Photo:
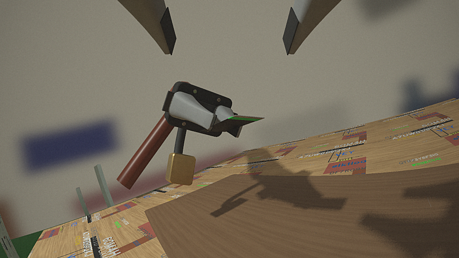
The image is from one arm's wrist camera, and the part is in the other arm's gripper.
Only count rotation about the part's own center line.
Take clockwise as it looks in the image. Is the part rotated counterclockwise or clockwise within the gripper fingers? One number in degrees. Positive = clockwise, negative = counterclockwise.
-13
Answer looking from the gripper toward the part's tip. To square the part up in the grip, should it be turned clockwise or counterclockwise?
counterclockwise
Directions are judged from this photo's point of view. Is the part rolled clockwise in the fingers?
no
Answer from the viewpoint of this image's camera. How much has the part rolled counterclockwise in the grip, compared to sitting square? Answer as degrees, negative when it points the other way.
13
